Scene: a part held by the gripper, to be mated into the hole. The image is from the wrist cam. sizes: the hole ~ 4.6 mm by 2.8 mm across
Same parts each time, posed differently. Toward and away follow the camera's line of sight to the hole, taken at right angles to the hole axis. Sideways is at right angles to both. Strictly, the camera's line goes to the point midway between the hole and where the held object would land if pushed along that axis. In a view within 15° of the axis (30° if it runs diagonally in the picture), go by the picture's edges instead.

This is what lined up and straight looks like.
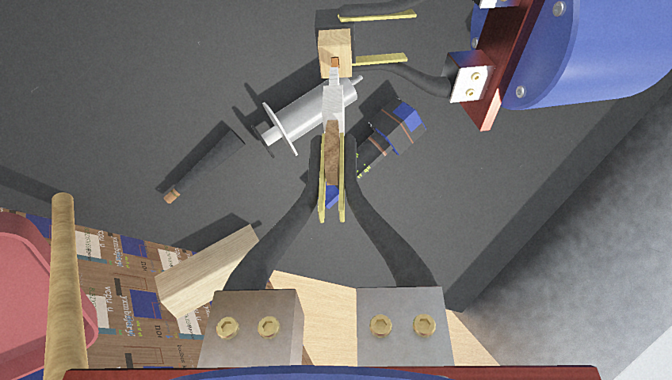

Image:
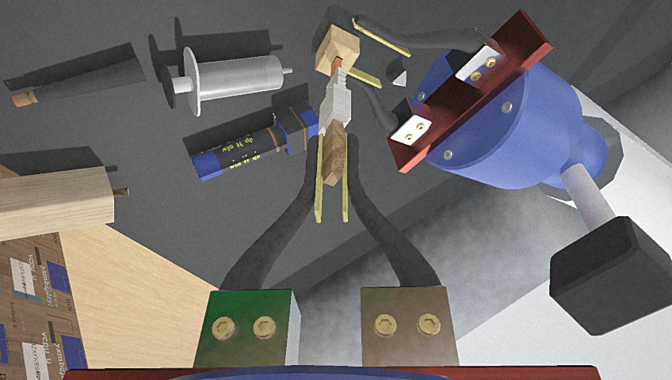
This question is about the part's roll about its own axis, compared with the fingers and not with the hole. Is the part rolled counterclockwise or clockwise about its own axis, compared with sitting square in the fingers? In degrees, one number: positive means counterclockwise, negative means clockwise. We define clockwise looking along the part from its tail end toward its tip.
-32

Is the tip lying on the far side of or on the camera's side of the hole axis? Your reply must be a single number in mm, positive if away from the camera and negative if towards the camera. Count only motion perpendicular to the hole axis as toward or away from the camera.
0
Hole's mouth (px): (336, 62)
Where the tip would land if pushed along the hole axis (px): (336, 61)
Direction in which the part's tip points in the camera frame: [0.02, -0.76, 0.64]

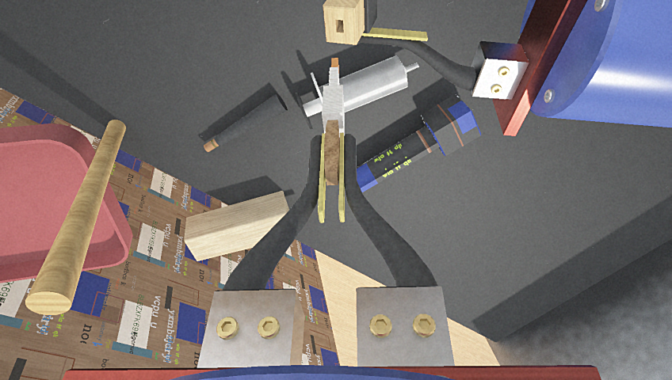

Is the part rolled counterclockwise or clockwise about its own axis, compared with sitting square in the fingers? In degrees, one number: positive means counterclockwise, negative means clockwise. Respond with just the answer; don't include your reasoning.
0

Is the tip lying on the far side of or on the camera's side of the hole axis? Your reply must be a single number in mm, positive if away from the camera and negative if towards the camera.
9
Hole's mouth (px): (339, 26)
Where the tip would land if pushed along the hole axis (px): (340, 54)
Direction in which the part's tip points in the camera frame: [0.02, -0.76, 0.65]

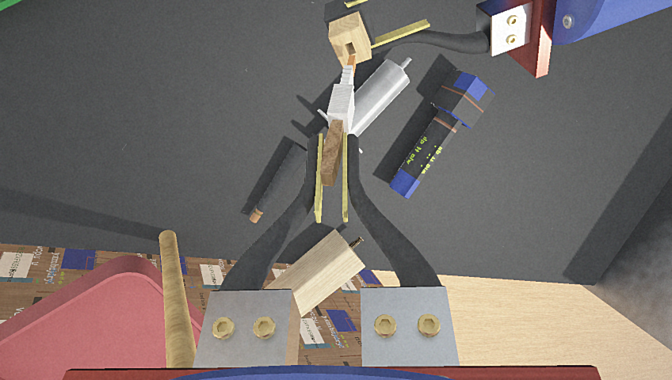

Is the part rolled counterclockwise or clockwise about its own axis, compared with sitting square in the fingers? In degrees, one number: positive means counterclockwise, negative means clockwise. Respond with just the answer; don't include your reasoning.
0

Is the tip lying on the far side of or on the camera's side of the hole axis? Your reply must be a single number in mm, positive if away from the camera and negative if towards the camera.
2
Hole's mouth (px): (350, 48)
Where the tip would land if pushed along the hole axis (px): (352, 54)
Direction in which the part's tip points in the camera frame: [0.15, -0.78, 0.61]

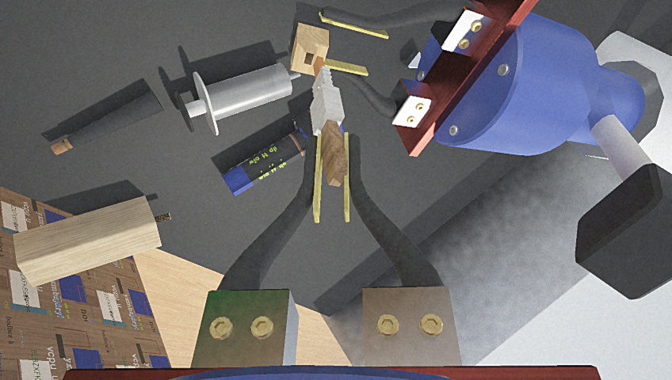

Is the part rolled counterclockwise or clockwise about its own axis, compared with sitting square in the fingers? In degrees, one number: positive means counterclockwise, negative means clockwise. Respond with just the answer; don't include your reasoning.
-28

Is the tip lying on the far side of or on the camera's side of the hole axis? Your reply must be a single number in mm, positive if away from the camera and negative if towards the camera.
-1
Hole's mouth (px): (308, 58)
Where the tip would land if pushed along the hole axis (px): (318, 57)
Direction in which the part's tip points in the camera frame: [-0.12, -0.77, 0.62]

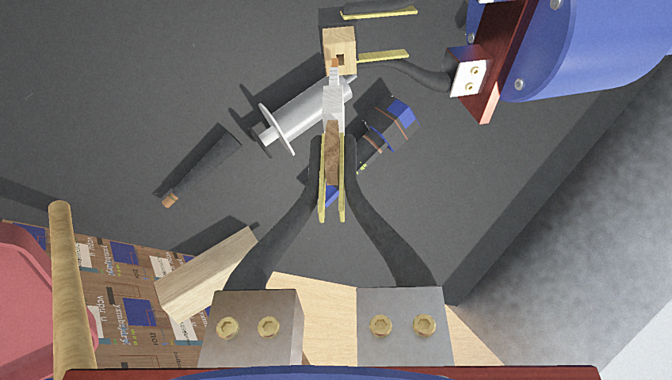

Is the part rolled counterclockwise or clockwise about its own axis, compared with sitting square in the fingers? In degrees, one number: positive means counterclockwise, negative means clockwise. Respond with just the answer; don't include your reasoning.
0

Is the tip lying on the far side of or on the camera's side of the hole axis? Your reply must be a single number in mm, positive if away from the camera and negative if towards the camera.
0
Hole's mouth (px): (340, 60)
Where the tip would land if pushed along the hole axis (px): (335, 59)
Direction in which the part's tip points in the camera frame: [0.02, -0.76, 0.65]

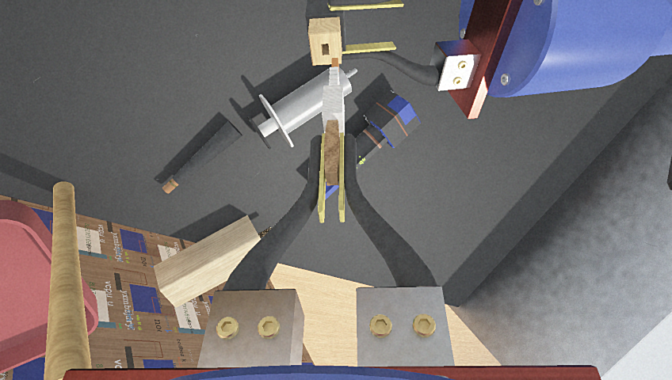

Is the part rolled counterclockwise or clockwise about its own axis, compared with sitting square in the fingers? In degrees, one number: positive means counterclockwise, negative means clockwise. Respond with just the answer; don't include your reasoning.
0

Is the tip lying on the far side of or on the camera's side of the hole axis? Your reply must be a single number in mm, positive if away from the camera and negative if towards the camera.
-1
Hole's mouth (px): (325, 49)
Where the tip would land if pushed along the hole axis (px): (335, 48)
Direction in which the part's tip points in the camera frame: [0.02, -0.76, 0.64]

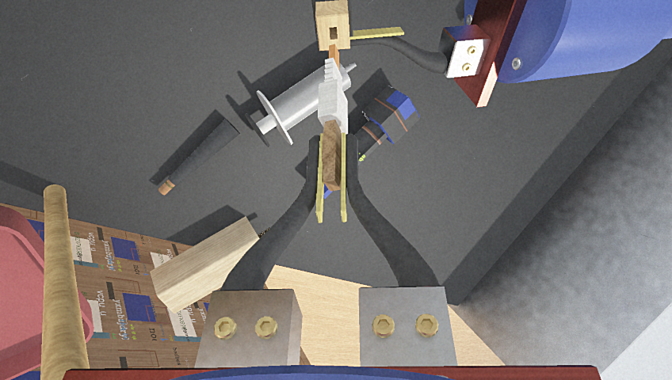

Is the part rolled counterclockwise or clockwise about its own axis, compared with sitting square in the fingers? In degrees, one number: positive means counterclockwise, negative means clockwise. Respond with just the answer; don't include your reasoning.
15

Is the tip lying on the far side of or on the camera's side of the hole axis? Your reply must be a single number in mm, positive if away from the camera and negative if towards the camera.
1
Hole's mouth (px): (333, 33)
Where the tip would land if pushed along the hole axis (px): (333, 36)
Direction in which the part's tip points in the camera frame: [0.01, -0.85, 0.52]
